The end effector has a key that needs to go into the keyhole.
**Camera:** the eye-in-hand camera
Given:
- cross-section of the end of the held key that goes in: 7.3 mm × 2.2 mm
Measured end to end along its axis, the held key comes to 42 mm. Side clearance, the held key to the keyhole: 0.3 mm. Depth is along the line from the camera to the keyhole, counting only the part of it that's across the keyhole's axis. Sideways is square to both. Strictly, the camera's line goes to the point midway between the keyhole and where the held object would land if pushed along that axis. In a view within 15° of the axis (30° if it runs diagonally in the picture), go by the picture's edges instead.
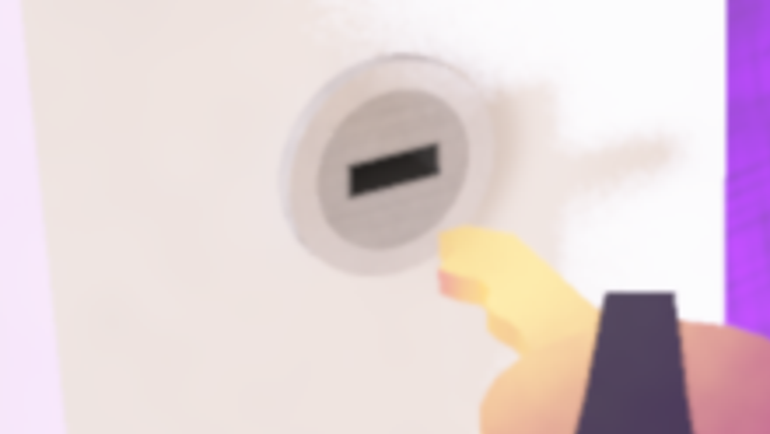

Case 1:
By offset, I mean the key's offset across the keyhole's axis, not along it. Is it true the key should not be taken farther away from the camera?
Yes
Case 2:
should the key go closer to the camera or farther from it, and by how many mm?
closer to the camera, 1.5 mm
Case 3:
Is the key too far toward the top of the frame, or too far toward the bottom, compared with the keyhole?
Too far toward the bottom
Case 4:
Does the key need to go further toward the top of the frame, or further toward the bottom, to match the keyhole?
Further toward the top
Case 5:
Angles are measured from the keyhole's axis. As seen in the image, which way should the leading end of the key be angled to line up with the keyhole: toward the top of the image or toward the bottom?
bottom
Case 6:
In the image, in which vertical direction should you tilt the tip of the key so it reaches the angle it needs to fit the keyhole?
Down
